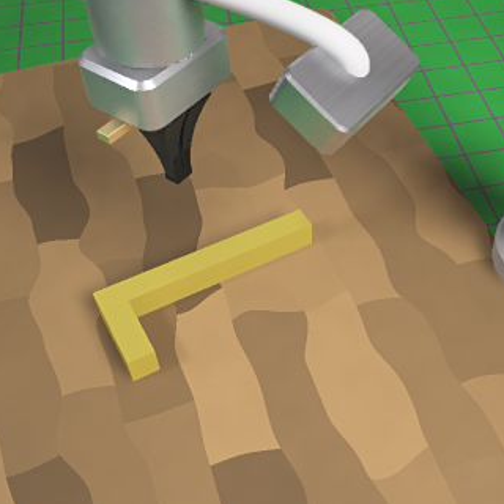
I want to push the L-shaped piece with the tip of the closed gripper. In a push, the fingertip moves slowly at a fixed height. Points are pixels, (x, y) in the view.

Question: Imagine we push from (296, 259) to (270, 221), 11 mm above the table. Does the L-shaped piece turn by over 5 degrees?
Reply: Yes.
